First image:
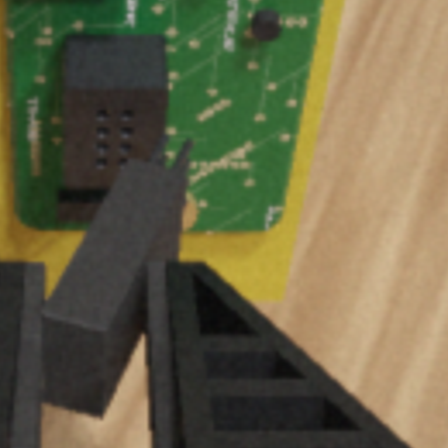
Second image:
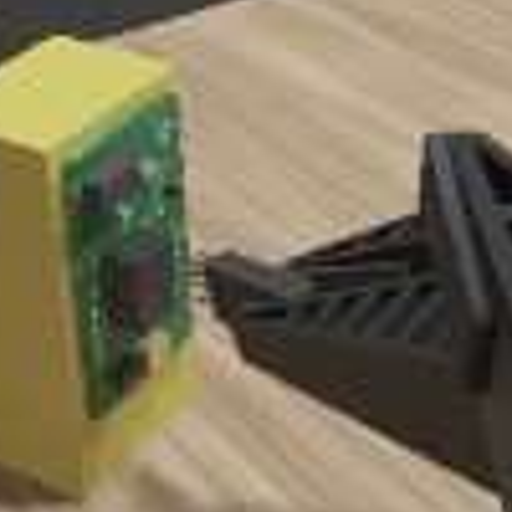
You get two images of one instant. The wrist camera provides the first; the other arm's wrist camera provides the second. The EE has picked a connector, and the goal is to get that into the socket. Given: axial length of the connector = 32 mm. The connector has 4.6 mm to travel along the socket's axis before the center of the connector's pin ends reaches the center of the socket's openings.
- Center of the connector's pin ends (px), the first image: (174, 169)
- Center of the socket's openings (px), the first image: (114, 139)
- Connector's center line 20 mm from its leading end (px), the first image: (113, 287)
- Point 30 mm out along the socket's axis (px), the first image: (117, 380)
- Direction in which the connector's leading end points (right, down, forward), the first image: [0.33, -0.55, 0.76]
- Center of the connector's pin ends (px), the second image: (198, 275)
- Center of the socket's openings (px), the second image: (158, 288)
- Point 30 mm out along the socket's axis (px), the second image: (302, 338)
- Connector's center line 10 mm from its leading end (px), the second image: (230, 288)
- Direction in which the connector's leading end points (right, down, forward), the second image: [-0.57, -0.10, 0.82]
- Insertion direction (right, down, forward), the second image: [-0.83, -0.19, 0.52]
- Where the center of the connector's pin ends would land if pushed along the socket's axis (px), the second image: (178, 268)
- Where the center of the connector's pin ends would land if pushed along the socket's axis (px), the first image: (173, 136)
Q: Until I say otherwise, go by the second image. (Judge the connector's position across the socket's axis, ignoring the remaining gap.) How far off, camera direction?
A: 4.4 mm too far from the camera.
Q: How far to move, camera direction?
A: 4.4 mm toward the camera.
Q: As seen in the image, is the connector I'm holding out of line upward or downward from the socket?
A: upward
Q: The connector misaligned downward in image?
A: No
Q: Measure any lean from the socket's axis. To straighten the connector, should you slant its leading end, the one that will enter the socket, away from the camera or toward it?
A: toward
